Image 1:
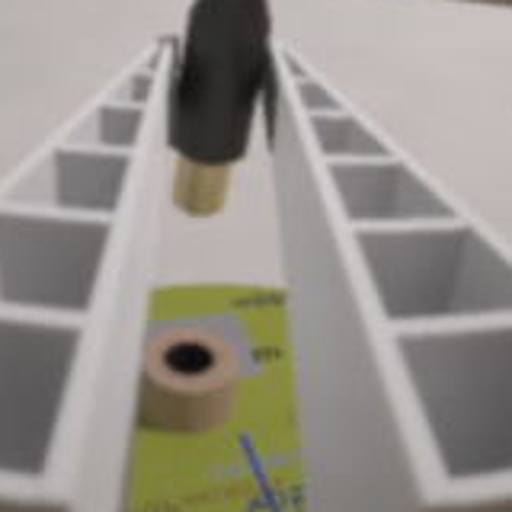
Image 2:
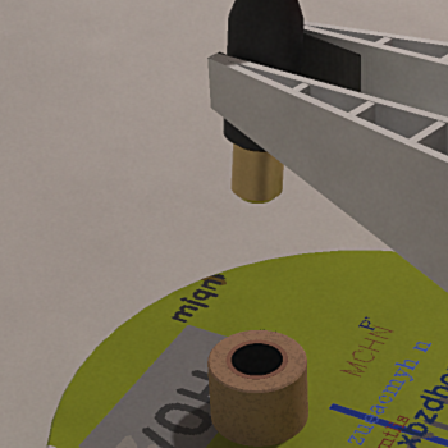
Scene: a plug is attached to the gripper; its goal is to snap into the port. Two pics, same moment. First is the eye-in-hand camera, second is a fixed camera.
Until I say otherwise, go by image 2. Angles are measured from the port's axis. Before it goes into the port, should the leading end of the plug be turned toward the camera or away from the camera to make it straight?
away
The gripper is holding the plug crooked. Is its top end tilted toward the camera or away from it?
away
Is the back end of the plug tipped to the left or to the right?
right
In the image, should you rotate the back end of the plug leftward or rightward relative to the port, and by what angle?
Leftward, 5°
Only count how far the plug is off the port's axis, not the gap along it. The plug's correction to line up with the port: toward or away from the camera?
Away
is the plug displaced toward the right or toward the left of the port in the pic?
toward the right
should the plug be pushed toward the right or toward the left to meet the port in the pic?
toward the left
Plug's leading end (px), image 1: [196, 207]
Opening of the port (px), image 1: [189, 358]
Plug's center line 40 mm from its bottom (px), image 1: [231, 10]
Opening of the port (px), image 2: [256, 359]
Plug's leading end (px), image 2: [256, 194]
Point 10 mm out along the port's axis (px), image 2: [255, 322]
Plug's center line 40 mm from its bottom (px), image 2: [266, 11]
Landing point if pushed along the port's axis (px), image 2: [264, 362]
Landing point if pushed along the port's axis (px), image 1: [190, 364]
